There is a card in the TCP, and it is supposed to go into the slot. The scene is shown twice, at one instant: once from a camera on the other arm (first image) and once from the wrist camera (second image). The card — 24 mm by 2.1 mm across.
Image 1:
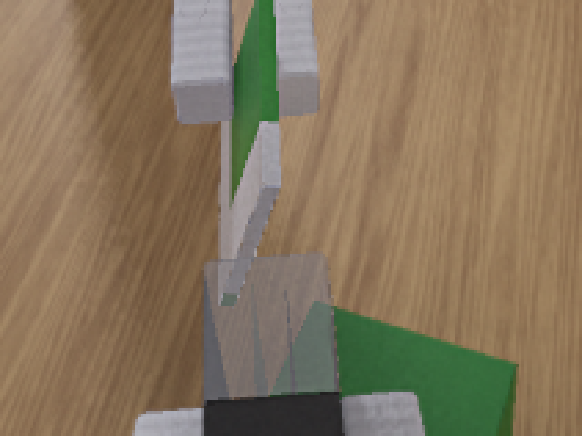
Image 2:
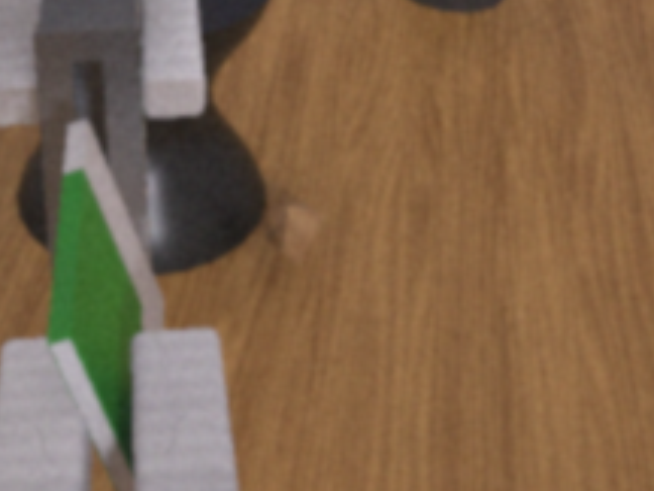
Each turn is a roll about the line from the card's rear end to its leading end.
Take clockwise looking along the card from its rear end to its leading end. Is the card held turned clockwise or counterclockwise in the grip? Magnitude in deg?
counterclockwise, 17°
